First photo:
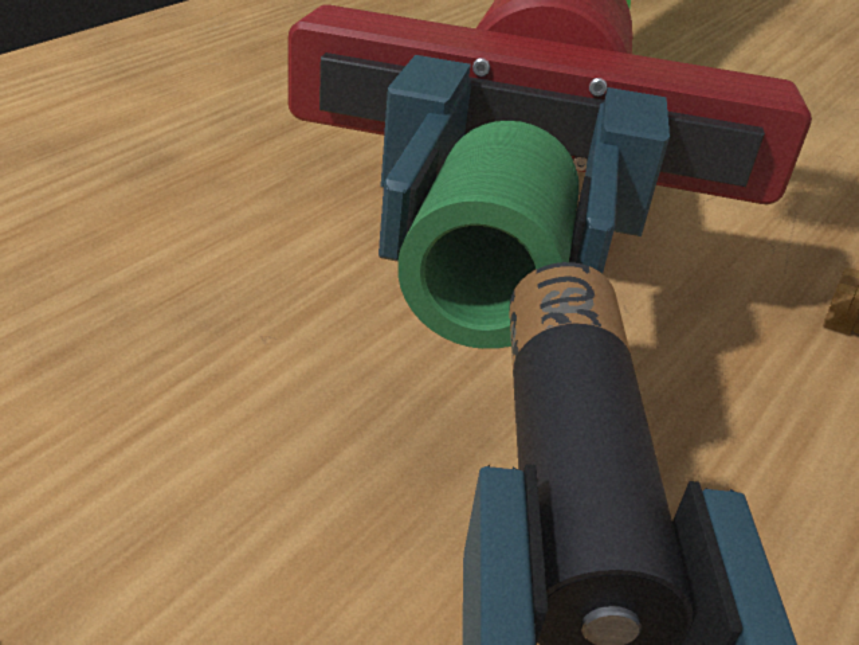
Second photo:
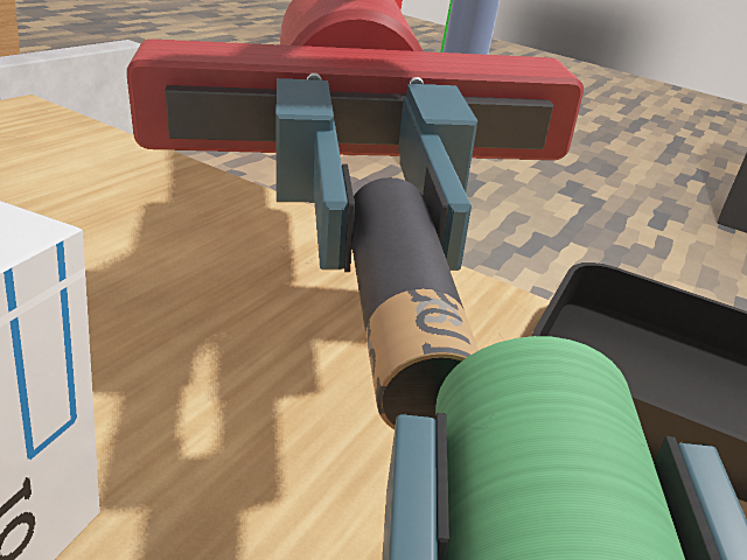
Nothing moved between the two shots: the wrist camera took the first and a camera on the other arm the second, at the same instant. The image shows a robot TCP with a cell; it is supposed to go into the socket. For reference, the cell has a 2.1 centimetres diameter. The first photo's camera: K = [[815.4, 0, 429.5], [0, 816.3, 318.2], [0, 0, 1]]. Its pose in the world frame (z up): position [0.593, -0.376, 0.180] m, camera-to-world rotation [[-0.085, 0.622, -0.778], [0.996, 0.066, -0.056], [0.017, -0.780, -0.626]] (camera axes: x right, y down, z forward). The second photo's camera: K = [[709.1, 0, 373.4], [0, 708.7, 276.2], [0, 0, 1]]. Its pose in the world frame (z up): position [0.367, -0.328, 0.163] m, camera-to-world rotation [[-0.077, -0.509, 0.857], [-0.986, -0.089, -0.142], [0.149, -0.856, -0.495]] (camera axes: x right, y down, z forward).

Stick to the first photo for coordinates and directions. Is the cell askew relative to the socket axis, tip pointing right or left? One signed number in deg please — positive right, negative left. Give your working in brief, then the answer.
Tip at [562, 306]
50 mm back along its center line: [592, 501]
If it were straight, that would be at [536, 485]
The difference has a component of 59.2 px right
At about 6.92 px/mm, that's 59.2 / 6.92 = 8.6 mm
Its tail end leans asin(8.6 / 50) = 10° that way, so its tip points left
Final answer: -10
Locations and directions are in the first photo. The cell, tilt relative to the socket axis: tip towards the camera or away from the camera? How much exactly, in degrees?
1° towards
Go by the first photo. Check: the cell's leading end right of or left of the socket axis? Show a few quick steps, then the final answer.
Tip at [562, 306], socket at [479, 279]
Gap along the axis ≈ 1.8 mm
Pushed straight in, it lands at [563, 301]
Its miss has a component of 86.7 px right
Scale that way ≈ 5.04 px/mm
Offset = 86.7 / 5.04 = 17.2 mm
Final answer: right
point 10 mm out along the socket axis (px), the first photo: [471, 305]
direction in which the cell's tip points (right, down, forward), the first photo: [0.05, -0.58, 0.81]
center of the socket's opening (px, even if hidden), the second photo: [531, 410]
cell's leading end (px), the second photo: [434, 398]
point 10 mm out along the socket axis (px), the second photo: [525, 371]
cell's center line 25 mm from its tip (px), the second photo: [413, 315]
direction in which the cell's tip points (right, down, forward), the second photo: [0.11, 0.55, -0.83]
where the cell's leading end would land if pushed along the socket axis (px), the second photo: [434, 405]
